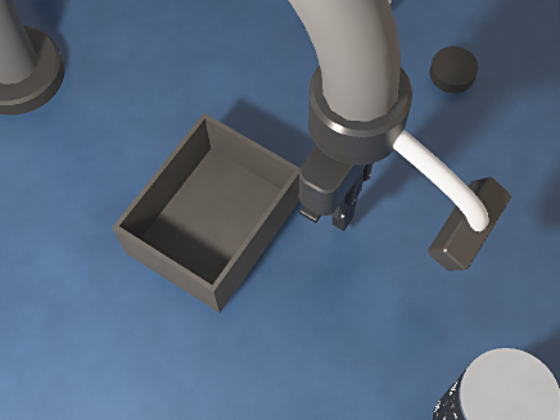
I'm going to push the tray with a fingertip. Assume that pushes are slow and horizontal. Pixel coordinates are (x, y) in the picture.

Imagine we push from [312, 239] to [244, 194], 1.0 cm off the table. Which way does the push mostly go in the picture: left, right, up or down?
left

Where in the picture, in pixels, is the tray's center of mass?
[212, 215]

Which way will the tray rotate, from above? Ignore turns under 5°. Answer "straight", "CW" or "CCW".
CCW
